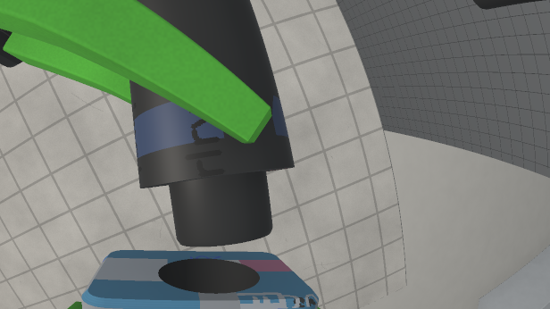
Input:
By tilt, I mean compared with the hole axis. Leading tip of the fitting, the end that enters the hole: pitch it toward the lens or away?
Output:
Away
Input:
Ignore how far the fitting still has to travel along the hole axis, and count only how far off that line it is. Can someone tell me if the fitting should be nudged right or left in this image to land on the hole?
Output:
It should be nudged left.
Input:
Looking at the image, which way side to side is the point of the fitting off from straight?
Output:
Right
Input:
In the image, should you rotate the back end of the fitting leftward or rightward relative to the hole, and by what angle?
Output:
Rightward, 10°
